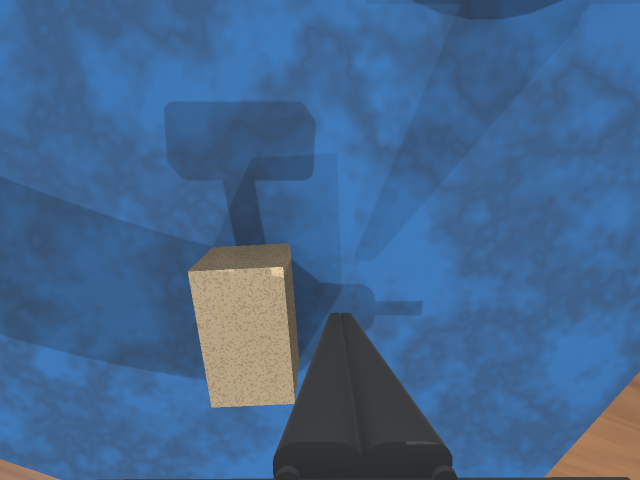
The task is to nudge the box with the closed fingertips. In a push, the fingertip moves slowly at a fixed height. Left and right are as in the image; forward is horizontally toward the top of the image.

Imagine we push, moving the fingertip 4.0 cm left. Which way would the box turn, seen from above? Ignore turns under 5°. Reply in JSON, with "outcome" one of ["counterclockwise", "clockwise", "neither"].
{"outcome": "counterclockwise"}

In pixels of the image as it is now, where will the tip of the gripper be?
(258, 315)

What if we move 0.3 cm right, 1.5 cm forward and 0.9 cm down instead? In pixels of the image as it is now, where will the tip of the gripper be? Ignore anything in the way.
(344, 279)

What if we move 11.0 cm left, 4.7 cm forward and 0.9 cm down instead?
(106, 217)

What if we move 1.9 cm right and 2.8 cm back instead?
(377, 365)

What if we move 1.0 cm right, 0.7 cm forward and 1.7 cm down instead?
(358, 288)

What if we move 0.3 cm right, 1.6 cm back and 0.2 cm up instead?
(346, 347)

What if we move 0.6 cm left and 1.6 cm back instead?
(327, 345)
